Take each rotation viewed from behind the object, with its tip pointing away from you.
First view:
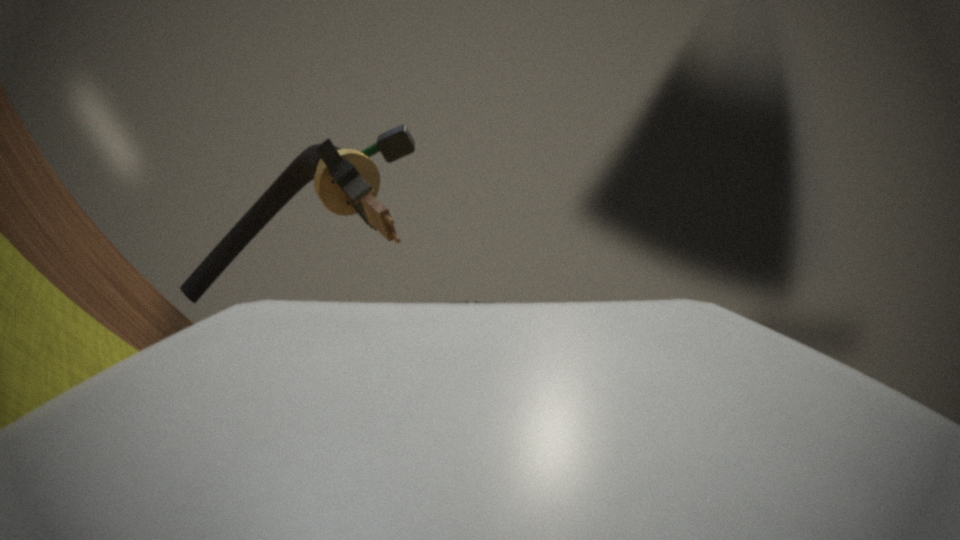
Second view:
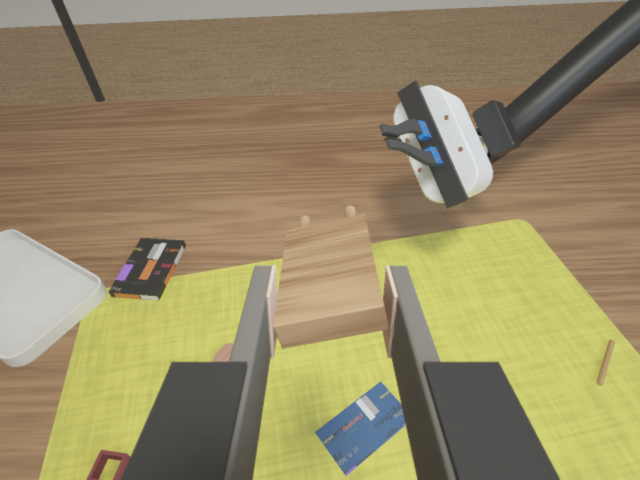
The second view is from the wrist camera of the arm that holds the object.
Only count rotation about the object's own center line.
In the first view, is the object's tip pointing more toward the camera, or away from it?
Toward
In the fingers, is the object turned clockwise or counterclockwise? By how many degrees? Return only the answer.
Counterclockwise, 14°
